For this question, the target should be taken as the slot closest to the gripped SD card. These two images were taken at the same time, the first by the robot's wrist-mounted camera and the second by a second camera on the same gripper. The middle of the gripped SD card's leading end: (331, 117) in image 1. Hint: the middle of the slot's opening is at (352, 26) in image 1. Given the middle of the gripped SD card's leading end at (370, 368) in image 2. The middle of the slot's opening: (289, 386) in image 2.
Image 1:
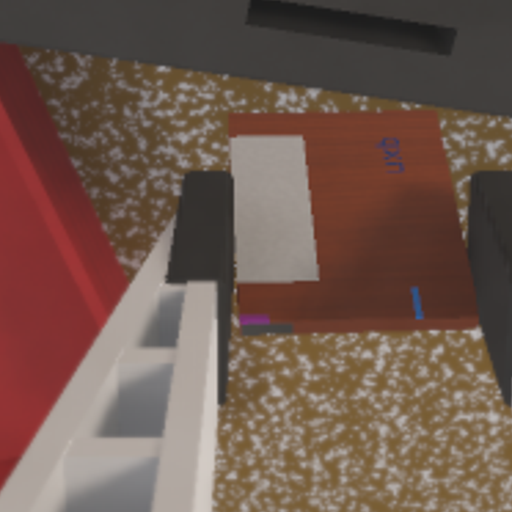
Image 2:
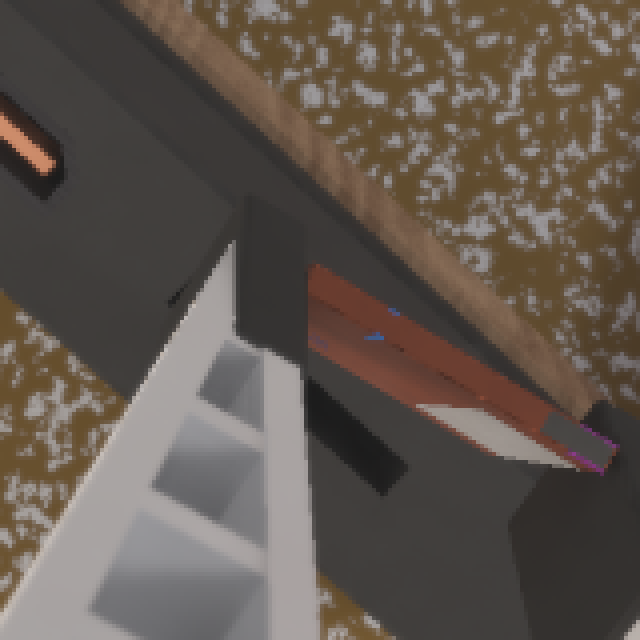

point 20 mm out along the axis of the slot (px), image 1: (378, 96)
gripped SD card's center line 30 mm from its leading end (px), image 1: (357, 311)
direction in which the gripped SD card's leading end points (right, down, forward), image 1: [-0.06, -0.70, 0.71]
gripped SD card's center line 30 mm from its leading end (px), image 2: (454, 369)
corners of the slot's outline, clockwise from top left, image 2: (194, 272), (411, 467), (383, 497), (166, 303)
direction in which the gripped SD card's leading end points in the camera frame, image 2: [-0.15, 0.00, 0.99]
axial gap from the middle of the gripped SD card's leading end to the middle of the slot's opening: 1.07 cm
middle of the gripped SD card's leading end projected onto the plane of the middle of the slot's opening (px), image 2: (366, 342)
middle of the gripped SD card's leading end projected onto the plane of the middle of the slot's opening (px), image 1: (320, 79)
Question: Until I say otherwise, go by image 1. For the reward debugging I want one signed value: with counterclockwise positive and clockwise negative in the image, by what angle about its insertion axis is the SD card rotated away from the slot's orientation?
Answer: 11°
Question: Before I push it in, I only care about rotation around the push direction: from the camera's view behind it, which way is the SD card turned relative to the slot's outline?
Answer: Counterclockwise
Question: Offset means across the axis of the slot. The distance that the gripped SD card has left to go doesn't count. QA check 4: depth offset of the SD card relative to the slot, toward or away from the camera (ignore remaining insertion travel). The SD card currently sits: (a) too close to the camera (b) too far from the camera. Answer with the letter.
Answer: b
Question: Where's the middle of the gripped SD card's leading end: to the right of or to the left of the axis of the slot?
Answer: left
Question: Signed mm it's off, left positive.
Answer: 5.6 mm
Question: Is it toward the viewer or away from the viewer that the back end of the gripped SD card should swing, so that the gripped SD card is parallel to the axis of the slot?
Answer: toward
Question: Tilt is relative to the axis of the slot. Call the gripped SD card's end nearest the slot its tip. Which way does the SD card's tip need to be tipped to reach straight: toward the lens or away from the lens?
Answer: Away from the lens, by 14°.
